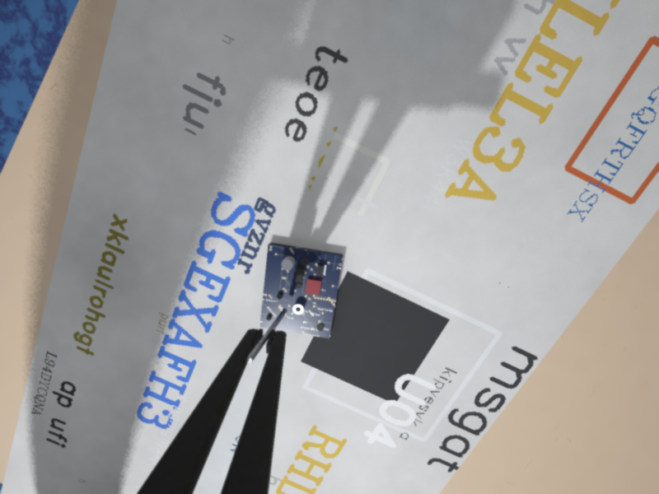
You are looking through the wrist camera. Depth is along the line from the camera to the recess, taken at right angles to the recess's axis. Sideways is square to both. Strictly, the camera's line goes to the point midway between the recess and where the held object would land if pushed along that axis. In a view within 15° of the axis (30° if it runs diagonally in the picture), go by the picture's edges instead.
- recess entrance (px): (298, 309)
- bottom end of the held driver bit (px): (284, 310)
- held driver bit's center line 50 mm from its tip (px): (257, 348)
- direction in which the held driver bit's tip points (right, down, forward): [0.12, -0.19, 0.97]
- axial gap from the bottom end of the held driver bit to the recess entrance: 5 mm
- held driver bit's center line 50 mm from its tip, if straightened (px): (264, 353)
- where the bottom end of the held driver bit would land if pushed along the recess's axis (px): (286, 307)
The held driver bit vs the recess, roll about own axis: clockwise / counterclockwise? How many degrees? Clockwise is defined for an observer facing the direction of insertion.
Hard to tell from this view: probably between 25° clockwise and 23° counterclockwise. A closer look or another angle would help.
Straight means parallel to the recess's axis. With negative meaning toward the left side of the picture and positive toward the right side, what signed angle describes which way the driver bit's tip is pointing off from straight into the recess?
+5°
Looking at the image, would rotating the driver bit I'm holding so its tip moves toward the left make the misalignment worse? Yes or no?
No
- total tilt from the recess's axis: 5°
